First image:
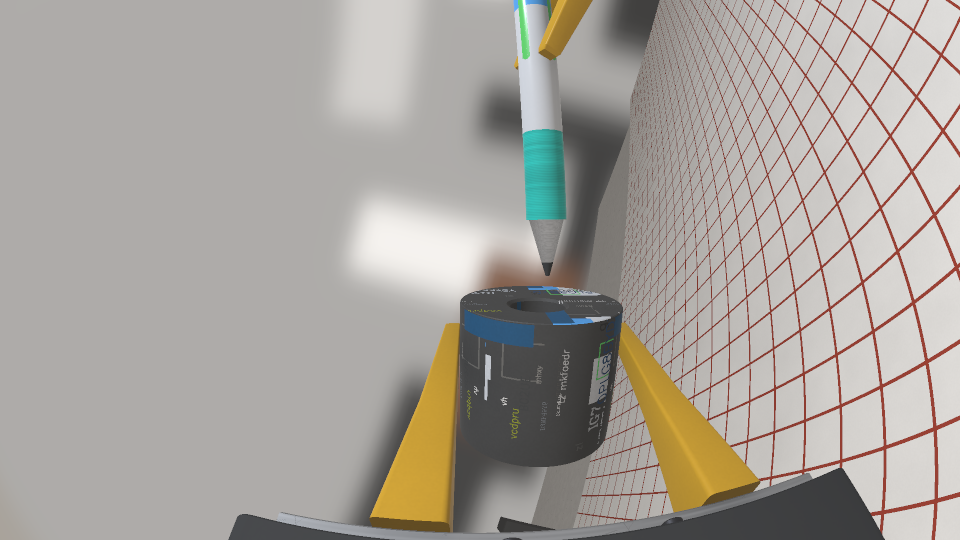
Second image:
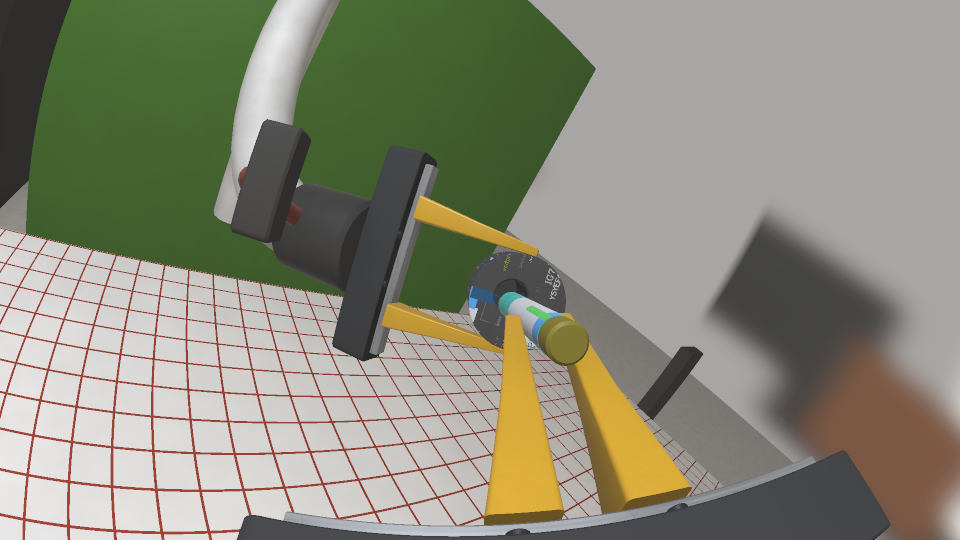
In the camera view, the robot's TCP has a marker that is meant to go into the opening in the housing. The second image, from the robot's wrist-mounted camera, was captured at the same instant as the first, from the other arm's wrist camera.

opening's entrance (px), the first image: (537, 304)
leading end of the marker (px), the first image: (547, 275)
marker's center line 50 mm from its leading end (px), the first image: (542, 124)
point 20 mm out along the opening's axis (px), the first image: (540, 246)
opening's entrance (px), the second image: (511, 296)
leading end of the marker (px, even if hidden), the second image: (505, 300)
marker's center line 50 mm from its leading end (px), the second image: (524, 313)
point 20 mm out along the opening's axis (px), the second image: (516, 302)
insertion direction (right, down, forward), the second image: [-0.04, -0.07, 1.00]
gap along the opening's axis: 11 mm
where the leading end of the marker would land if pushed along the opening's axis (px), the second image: (503, 298)
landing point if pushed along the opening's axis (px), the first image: (546, 307)
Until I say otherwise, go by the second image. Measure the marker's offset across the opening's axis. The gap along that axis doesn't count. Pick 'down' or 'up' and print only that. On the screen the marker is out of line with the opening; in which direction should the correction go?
up
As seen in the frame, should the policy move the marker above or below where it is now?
Above
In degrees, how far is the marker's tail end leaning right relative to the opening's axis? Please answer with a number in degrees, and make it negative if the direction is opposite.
3
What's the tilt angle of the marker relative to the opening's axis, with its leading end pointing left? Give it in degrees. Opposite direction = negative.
3
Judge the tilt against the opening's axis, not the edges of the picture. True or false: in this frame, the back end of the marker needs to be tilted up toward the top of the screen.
False
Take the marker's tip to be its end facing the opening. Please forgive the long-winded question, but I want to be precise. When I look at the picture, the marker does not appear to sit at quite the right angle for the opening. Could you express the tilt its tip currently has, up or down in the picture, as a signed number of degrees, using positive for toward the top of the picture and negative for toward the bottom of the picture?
-2°
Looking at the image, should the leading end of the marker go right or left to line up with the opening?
right
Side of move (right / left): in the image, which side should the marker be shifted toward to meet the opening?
Right
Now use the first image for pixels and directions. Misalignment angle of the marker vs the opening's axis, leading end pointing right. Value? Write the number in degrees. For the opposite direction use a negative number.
3
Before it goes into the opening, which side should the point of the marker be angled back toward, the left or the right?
It should be angled back toward the left.
